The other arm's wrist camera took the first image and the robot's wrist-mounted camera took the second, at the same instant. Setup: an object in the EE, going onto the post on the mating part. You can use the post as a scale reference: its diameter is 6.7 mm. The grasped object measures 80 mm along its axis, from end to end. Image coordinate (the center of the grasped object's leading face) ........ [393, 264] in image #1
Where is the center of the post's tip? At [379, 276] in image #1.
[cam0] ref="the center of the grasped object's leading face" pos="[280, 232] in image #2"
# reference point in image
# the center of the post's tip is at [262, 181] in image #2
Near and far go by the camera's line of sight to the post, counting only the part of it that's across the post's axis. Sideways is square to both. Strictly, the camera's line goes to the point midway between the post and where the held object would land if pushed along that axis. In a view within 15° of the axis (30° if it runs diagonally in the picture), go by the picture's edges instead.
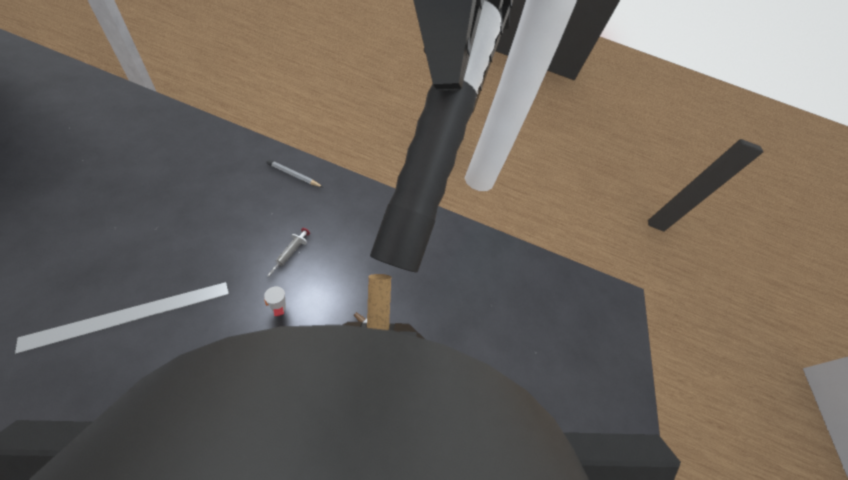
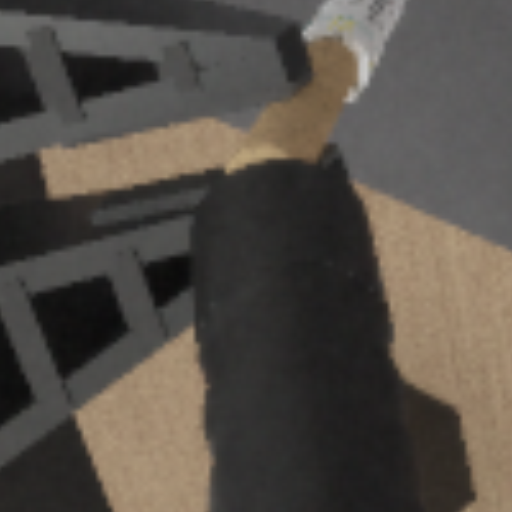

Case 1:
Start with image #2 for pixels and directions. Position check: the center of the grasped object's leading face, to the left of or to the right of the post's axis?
right
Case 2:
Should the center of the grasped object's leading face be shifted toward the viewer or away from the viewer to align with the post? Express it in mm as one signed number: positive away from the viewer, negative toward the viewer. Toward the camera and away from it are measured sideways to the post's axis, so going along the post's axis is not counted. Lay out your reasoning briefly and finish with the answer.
Image #2: leading end at [280, 232], post at [262, 181]
Image #1: leading end at [393, 264], post at [379, 276]
Let g be the gap along the axis, d the offset away from image #2's camera, and s the offset to the right in image #2
s ≈ 3.4 mm
In image #2 it looks 3.1 mm out along the axis: 0.34 g + 0.94 d - 0.03 s = 3.1
In image #1 it looks 3.7 mm out along the axis: 0.97 g - 0.19 d + 0.16 s = 3.7
Solving: g = 3.7 mm, d = 2.1 mm
=> -2.1
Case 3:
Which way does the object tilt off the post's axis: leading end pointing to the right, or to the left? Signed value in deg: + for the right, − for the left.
-18
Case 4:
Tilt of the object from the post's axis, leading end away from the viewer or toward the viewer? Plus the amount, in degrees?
6° toward
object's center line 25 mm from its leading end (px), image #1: [421, 185]
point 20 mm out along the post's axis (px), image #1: [382, 208]
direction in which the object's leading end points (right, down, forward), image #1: [-0.33, 0.94, -0.03]
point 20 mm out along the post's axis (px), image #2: [217, 260]
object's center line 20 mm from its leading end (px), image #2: [300, 372]
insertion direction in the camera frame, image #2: [-0.04, -0.31, 0.95]
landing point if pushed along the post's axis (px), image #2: [287, 219]
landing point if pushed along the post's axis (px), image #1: [393, 276]
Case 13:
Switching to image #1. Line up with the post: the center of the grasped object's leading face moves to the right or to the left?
left
